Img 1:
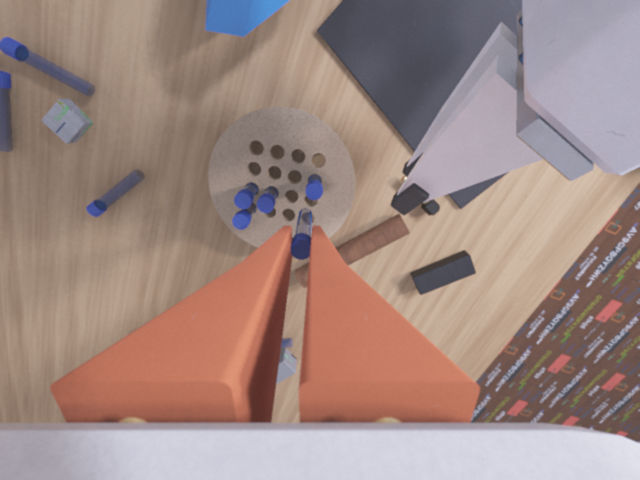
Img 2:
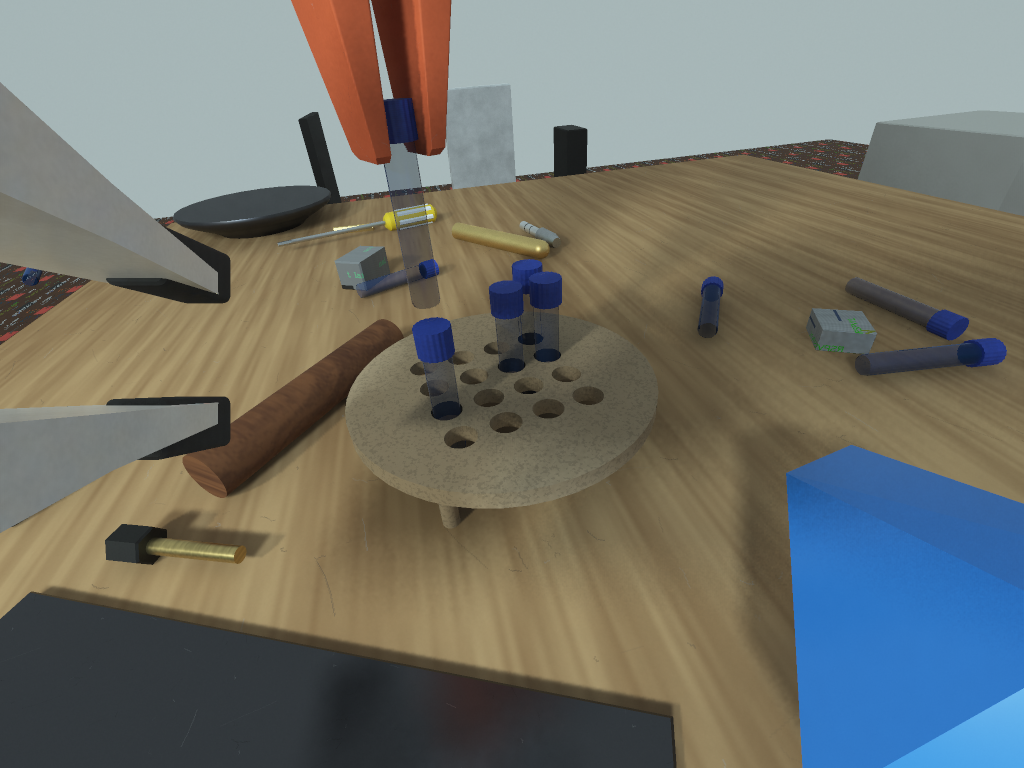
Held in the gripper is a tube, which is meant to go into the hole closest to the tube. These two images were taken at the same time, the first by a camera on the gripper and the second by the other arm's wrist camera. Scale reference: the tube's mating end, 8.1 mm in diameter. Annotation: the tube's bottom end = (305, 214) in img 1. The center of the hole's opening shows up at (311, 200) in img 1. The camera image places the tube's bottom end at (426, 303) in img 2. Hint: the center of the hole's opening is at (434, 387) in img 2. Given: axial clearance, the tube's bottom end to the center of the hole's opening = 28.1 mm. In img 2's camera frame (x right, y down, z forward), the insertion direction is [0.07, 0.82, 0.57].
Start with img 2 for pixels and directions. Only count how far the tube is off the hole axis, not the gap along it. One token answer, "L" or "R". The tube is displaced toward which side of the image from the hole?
R
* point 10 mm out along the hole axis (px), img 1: (310, 204)
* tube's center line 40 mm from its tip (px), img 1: (302, 241)
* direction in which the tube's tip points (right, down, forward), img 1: [0.00, -0.41, 0.91]
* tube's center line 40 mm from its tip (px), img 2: (398, 148)
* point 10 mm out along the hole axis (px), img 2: (429, 360)
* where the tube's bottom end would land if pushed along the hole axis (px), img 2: (441, 384)
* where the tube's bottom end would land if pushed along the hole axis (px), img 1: (307, 200)
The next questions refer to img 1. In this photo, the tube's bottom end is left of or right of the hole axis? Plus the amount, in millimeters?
left, 2.6 mm
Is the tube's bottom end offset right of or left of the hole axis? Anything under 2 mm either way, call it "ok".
left
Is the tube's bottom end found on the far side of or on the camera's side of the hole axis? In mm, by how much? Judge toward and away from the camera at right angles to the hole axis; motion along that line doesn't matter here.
far side, 0.7 mm
